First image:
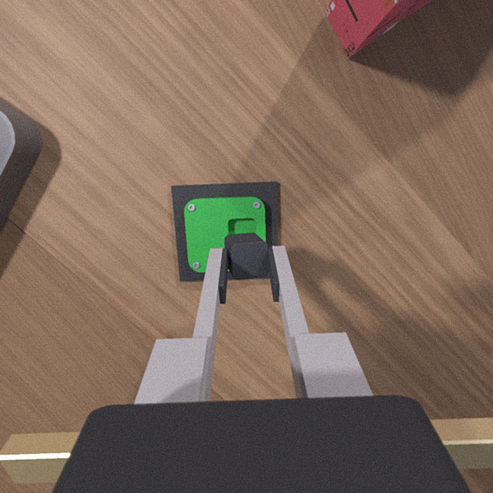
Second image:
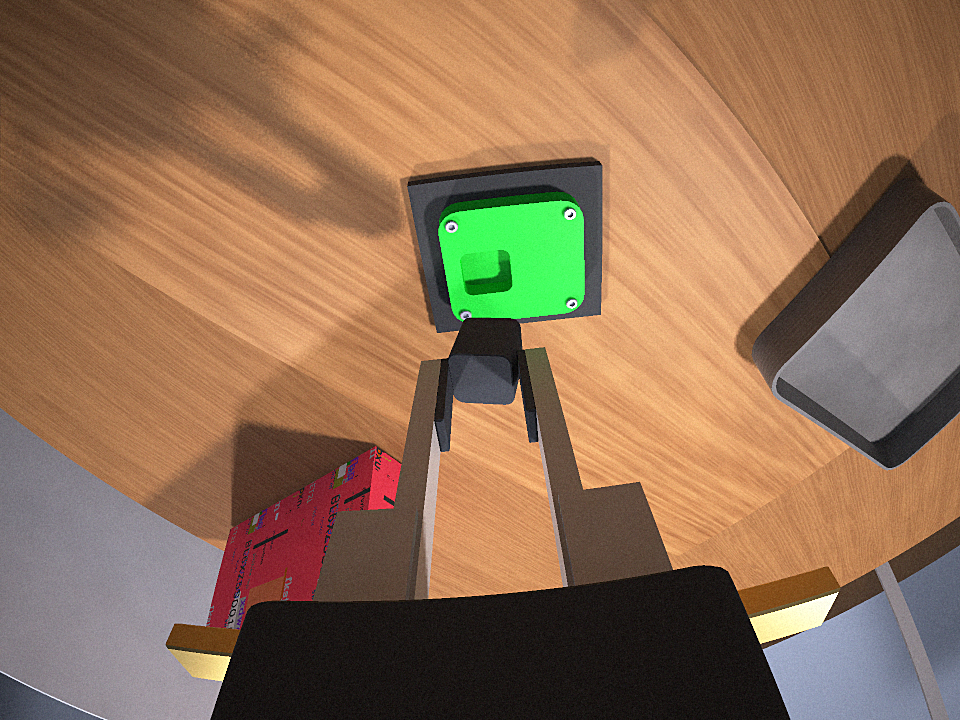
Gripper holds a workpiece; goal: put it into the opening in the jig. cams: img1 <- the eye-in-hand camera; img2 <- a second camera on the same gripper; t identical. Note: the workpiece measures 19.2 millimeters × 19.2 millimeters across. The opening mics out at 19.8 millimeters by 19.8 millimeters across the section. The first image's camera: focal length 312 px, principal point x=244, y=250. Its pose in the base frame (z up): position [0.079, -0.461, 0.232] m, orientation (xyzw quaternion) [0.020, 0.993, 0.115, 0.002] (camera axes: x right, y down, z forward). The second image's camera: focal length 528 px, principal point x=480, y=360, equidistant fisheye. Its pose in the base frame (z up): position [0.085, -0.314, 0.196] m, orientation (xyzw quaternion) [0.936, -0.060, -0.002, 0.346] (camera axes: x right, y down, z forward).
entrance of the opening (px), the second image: x=486, y=273
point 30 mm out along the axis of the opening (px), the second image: x=490, y=316
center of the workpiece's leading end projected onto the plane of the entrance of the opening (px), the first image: x=242, y=234
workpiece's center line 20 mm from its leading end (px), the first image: x=250, y=260
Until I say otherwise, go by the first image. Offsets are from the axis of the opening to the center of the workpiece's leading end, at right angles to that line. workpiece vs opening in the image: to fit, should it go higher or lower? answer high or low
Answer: high
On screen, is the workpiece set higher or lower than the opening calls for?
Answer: lower
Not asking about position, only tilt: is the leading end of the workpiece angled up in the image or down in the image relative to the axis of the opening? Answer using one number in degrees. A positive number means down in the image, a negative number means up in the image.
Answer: -4
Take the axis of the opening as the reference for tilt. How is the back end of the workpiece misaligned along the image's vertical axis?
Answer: Tilted down
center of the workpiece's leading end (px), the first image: x=241, y=249
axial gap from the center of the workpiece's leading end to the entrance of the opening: 47 mm
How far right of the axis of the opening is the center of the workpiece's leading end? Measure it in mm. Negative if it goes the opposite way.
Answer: 0
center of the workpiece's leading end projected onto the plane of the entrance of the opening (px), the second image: x=486, y=269
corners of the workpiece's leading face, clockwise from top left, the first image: x=223, y=234, x=257, y=231, x=258, y=264, x=225, y=267
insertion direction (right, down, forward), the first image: [0.00, -0.23, 0.97]
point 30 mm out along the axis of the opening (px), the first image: x=241, y=240
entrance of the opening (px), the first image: x=242, y=232
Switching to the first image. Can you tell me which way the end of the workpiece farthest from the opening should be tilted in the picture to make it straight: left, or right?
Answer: Left
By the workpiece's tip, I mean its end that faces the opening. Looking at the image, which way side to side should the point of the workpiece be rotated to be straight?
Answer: Right
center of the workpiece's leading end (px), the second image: x=493, y=341
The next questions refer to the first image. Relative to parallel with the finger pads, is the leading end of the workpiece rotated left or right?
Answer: left
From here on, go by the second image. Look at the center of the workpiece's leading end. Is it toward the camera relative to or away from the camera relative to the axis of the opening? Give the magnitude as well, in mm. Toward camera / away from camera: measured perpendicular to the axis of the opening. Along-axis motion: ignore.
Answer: toward, 2 mm
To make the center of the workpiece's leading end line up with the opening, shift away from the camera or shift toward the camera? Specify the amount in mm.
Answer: away, 2 mm
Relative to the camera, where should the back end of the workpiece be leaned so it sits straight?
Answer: Away from the camera
